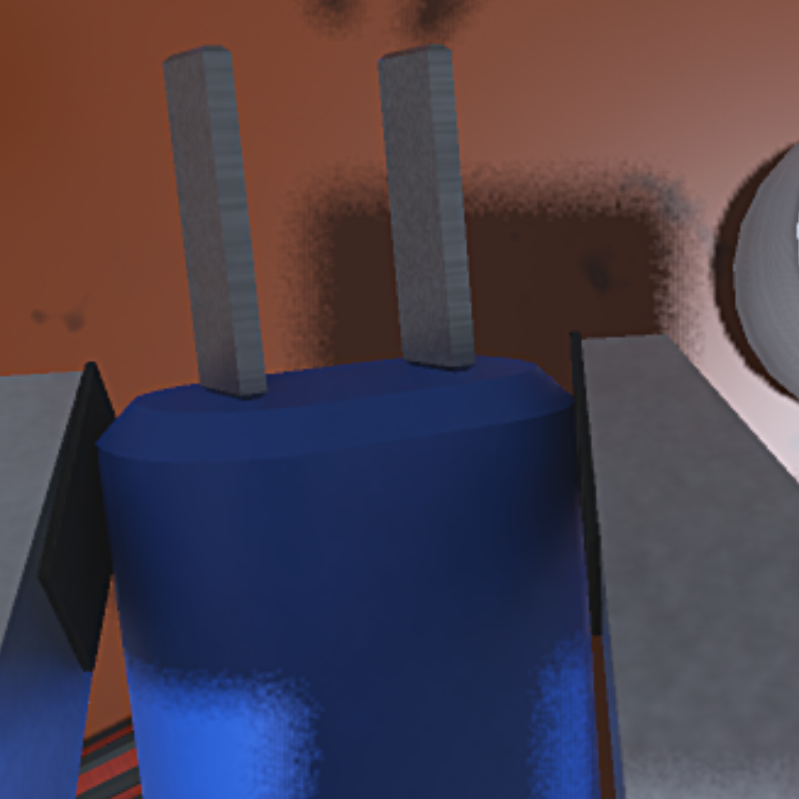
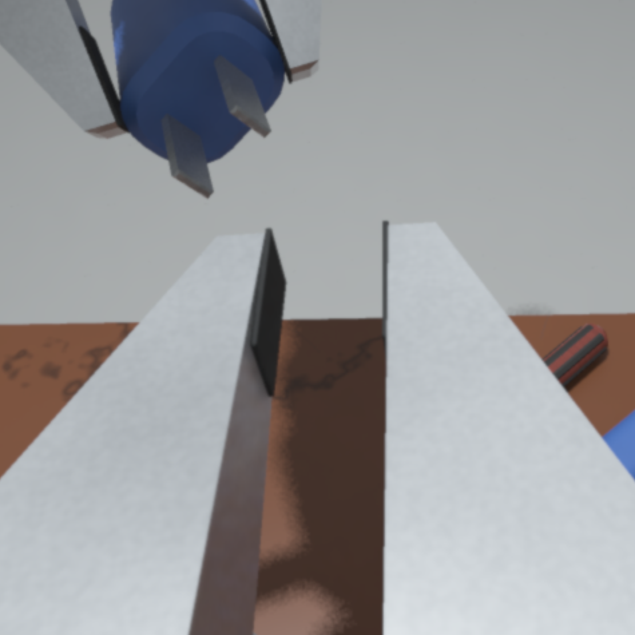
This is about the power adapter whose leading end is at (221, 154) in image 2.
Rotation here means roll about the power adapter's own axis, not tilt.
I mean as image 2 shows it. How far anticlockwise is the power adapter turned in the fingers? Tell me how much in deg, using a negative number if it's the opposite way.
31
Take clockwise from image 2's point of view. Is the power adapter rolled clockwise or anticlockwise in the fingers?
anticlockwise
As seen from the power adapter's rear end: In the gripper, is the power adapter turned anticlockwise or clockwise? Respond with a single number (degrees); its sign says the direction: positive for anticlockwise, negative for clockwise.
-31
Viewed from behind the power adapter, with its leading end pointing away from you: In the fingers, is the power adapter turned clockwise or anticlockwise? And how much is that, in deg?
31° clockwise
